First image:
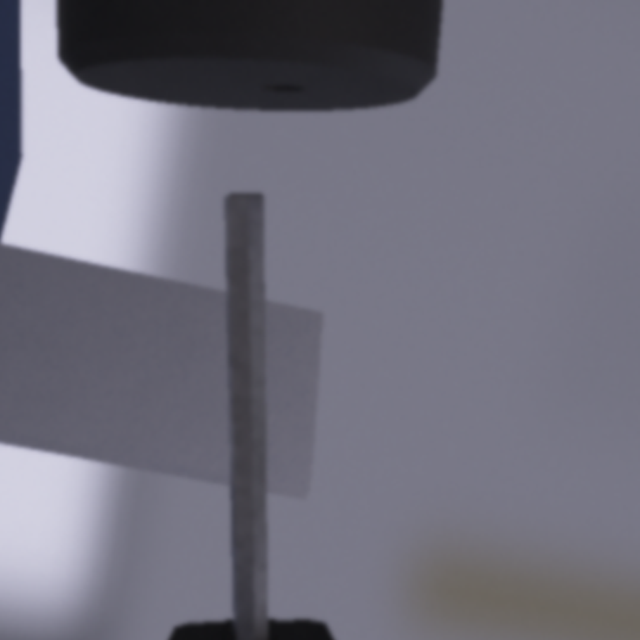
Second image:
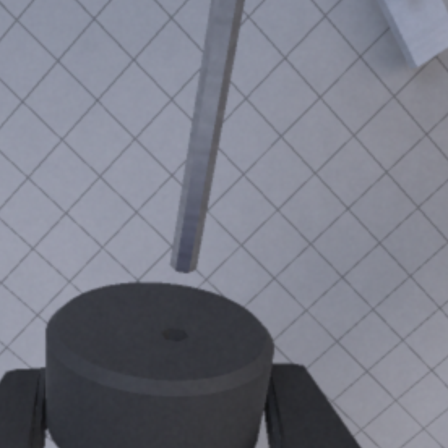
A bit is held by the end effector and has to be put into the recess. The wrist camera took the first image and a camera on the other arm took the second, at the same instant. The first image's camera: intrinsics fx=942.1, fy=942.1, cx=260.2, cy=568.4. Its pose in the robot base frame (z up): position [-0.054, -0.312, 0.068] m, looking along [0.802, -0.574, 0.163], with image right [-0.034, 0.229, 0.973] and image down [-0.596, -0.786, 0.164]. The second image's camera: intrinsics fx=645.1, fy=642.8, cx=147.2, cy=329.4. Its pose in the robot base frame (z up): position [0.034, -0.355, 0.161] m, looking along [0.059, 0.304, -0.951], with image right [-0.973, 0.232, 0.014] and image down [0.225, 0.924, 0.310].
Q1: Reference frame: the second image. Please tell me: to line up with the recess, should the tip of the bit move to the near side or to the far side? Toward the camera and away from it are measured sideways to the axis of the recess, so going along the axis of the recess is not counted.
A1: near side
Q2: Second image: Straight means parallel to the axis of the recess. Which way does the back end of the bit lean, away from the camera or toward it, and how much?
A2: Toward the camera, 2 degrees.
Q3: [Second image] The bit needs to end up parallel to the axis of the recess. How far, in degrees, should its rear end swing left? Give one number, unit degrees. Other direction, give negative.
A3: 3
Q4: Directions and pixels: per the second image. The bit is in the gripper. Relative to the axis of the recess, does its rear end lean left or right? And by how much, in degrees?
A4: right, 3 degrees
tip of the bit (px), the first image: (243, 194)
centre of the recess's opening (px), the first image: (282, 88)
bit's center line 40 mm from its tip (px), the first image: (250, 618)
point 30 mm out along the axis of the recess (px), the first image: (268, 431)
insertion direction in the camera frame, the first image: [0.04, -0.94, -0.33]
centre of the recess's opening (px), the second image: (174, 334)
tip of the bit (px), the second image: (182, 268)
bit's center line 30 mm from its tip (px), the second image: (222, 31)
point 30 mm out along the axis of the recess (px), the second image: (197, 111)
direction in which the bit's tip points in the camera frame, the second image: [-0.12, 0.86, 0.50]
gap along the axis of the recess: 8.7 mm
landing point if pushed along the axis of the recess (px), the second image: (177, 324)
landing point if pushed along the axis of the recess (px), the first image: (247, 85)
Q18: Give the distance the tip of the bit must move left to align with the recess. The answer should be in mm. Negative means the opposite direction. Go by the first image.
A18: -3.1
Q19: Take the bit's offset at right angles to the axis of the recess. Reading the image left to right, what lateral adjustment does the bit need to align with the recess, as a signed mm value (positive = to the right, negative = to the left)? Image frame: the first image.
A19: +3.1 mm
